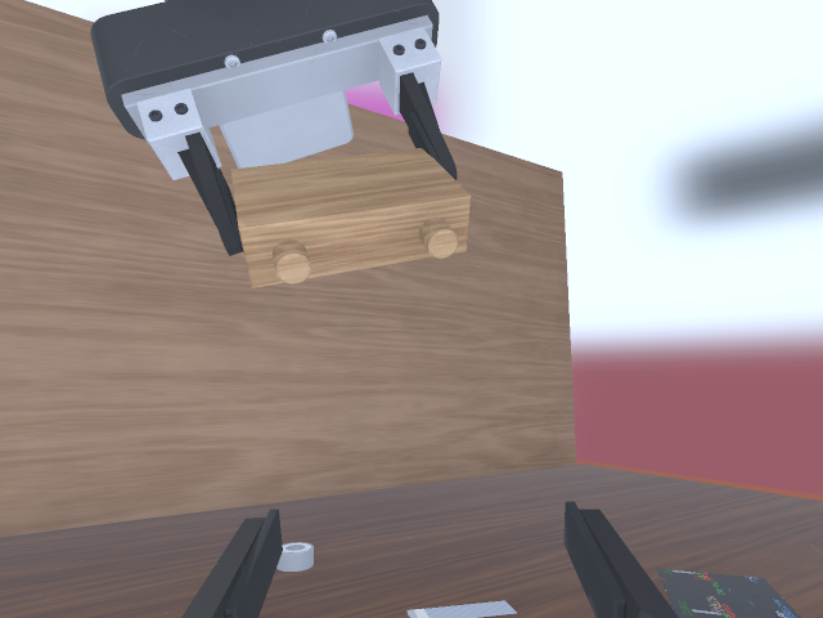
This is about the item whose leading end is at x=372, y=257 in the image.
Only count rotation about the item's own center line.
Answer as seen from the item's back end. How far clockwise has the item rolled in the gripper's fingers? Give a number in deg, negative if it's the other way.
-10

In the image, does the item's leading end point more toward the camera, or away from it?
toward

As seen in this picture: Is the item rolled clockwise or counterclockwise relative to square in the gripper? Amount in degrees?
clockwise, 10°
